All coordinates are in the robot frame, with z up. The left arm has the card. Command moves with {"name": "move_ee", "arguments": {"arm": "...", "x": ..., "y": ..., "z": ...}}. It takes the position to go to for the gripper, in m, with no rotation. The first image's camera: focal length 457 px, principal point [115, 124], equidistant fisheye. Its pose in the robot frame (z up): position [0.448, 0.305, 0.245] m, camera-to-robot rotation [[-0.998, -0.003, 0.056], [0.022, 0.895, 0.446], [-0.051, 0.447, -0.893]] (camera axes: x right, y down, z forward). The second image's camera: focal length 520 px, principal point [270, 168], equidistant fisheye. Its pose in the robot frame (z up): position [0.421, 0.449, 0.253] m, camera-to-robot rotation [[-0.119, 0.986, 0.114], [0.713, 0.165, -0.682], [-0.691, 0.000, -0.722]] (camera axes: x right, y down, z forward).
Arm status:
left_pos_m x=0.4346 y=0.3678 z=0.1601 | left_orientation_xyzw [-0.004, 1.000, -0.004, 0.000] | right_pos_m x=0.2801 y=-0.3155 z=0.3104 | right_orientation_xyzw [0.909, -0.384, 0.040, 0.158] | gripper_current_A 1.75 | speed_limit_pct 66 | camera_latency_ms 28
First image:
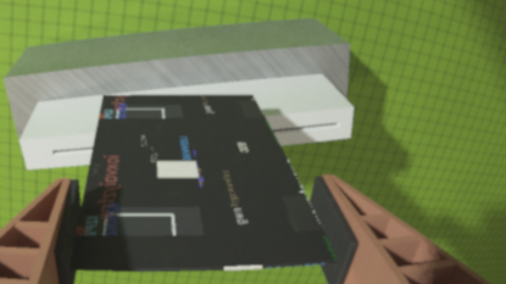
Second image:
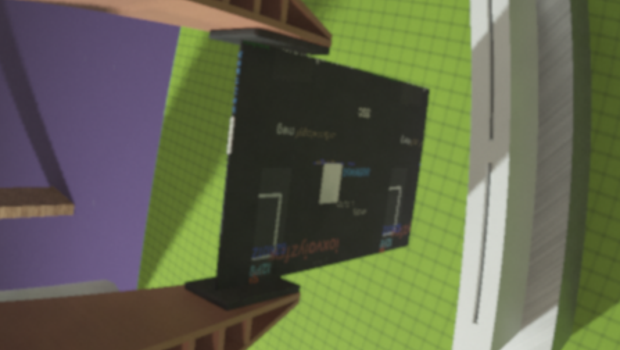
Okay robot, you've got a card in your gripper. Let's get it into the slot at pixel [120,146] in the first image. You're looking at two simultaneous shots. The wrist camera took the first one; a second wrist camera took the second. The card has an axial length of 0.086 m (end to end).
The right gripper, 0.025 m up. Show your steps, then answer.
Now at x=0.2801 y=-0.3155 z=0.3104
Move by x=0.0000 y=0.0000 z=0.0250
x: 0.2801 + 0.0000 = 0.2801
y: -0.3155 + 0.0000 = -0.3155
z: 0.3104 + 0.0250 = 0.3354
Answer: {"name": "move_ee", "arguments": {"arm": "right", "x": 0.2801, "y": -0.3155, "z": 0.3354}}
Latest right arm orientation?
[0.909, -0.384, 0.040, 0.158]
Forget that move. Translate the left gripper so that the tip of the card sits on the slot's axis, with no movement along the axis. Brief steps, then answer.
Now at x=0.4346 y=0.3678 z=0.1601
Move by x=0.0213 y=0.0251 z=0.0000
x: 0.4346 + 0.0213 = 0.4559
y: 0.3678 + 0.0251 = 0.3929
z: 0.1601 + 0.0000 = 0.1601
Answer: {"name": "move_ee", "arguments": {"arm": "left", "x": 0.4559, "y": 0.3929, "z": 0.1601}}
